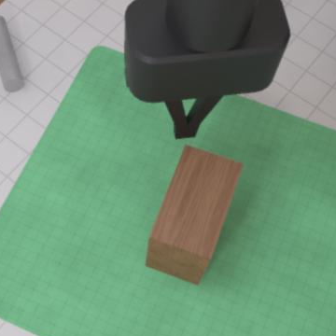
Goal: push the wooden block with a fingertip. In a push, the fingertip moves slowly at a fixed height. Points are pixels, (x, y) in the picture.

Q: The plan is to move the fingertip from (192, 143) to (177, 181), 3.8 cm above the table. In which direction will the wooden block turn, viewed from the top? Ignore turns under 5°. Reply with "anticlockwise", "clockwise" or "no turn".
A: anticlockwise
